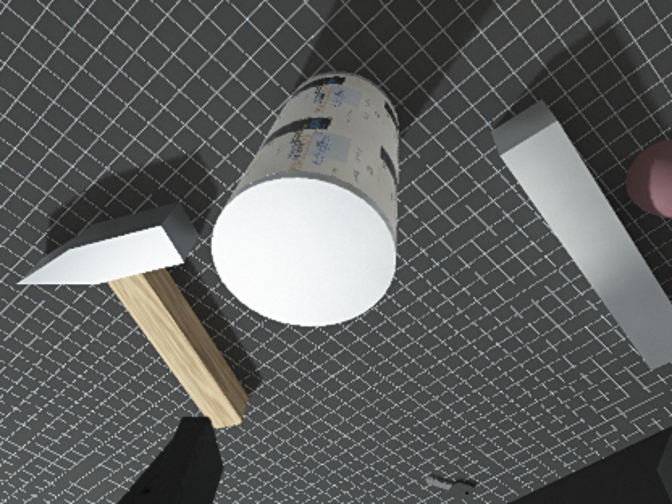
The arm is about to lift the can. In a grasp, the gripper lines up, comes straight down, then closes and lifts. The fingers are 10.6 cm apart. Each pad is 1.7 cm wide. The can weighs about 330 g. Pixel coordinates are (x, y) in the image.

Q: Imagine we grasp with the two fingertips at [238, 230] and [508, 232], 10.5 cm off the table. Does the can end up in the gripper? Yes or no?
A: No
